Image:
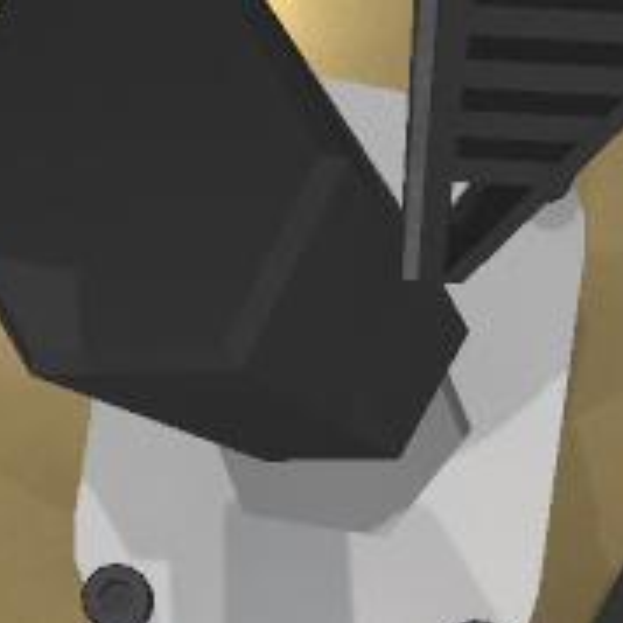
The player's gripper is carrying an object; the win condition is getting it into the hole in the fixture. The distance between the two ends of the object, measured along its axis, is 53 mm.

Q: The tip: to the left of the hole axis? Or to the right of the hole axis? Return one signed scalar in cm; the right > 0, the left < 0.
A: -0.03
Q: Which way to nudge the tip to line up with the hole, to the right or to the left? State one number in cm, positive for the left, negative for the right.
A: -0.03
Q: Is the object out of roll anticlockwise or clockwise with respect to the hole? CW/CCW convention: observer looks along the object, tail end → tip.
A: anticlockwise
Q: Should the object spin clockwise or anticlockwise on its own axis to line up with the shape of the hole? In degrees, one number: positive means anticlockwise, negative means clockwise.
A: -7.4
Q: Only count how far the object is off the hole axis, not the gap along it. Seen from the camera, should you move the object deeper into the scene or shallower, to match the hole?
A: Shallower
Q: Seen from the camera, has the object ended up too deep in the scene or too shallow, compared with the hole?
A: Too deep
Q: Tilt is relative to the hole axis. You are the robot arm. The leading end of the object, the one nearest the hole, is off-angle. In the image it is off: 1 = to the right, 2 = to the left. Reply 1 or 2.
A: 1
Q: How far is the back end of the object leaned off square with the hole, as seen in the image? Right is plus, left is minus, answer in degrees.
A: -13.6°
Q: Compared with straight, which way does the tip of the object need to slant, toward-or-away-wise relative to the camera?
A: Toward the camera
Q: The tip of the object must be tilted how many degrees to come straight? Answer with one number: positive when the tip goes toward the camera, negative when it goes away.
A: +12.7°
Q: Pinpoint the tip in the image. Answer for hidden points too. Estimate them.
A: (333, 337)
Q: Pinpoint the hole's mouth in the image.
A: (333, 406)
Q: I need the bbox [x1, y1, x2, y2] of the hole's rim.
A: [197, 278, 465, 534]
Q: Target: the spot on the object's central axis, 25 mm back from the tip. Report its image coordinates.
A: (258, 276)
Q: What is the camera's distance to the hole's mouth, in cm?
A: 14.9 cm
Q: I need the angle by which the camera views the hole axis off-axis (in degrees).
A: 19.6
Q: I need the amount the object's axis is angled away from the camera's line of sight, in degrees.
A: 16.5
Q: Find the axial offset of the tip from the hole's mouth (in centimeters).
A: 1.04
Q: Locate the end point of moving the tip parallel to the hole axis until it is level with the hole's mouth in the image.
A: (331, 378)
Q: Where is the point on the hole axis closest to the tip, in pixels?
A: (335, 367)
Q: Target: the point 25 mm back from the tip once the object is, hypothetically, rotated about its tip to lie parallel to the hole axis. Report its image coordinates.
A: (339, 206)
